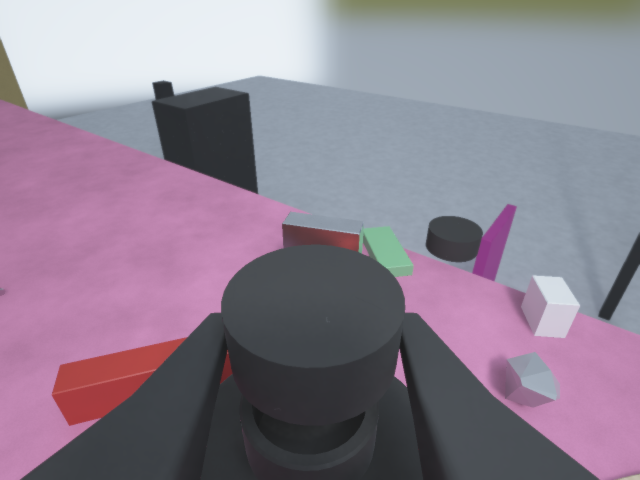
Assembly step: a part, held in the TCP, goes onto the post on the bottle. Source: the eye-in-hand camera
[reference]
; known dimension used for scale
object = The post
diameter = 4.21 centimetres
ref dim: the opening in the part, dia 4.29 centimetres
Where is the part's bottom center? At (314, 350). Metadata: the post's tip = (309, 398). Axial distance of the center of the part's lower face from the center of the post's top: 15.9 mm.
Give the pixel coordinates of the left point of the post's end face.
(242, 399)

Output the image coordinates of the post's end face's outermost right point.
(375, 396)

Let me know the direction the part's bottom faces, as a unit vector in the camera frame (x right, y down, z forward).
[0.00, 0.84, 0.54]

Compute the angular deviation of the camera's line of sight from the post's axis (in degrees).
35.7 deg

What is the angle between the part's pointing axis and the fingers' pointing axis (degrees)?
90.0 deg

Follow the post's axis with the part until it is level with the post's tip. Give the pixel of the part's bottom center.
(314, 385)

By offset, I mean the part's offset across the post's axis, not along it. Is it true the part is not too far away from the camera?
No
